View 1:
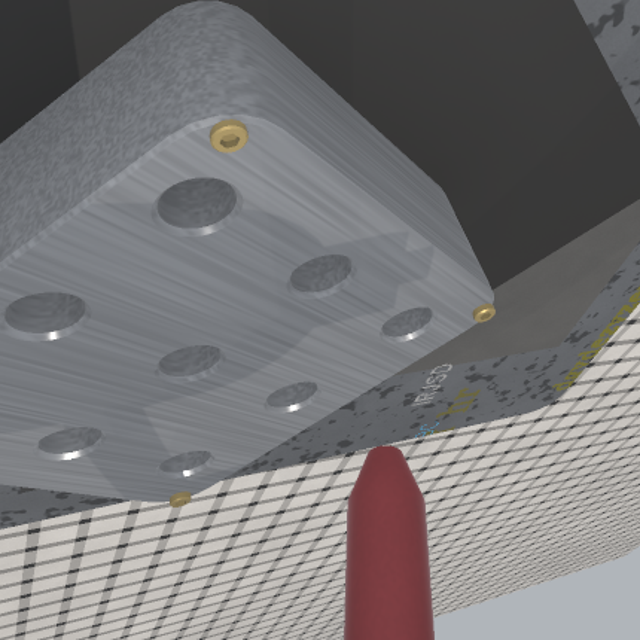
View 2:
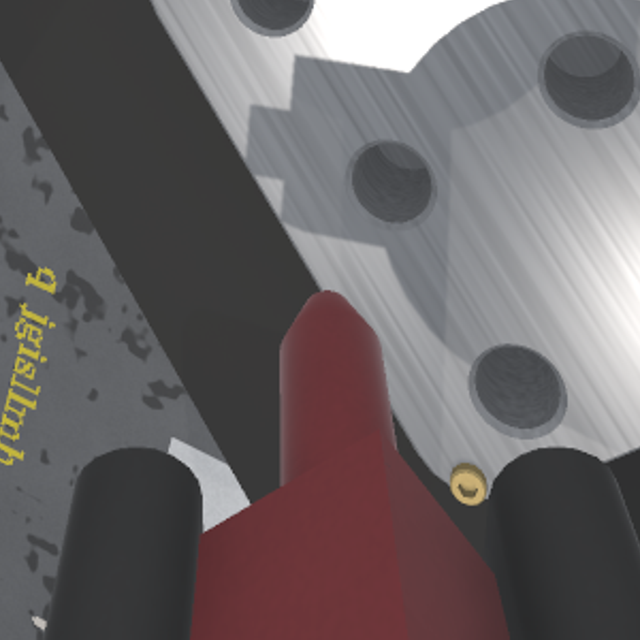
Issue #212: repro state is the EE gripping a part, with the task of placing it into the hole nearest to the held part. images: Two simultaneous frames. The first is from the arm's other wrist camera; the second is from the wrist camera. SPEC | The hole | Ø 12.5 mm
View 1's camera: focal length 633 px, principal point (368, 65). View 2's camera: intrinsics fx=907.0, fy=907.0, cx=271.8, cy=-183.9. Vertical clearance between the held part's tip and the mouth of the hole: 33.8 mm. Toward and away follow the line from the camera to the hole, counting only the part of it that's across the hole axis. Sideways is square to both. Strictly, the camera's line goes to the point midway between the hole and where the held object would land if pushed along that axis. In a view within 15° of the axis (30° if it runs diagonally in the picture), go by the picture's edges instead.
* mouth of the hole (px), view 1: (322, 277)
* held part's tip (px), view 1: (385, 455)
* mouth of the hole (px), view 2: (390, 185)
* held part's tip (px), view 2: (327, 311)
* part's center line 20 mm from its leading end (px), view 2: (339, 458)
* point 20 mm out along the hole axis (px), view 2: (366, 249)
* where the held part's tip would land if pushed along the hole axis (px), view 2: (376, 190)
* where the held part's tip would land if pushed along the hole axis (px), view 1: (333, 271)
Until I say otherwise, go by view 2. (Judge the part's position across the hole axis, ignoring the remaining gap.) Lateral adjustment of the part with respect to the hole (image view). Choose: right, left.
Right
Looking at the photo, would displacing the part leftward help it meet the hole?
No
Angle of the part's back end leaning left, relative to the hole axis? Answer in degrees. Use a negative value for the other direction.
-18
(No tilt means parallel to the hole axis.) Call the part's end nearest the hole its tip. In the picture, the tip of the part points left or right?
left
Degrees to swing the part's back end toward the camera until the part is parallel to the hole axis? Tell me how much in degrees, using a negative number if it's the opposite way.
3
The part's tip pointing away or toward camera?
toward
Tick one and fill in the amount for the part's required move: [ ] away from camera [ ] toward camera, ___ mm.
Toward camera, 1.7 mm
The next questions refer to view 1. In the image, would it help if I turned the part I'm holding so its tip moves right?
No
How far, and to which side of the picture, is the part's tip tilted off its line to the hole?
15° to the right
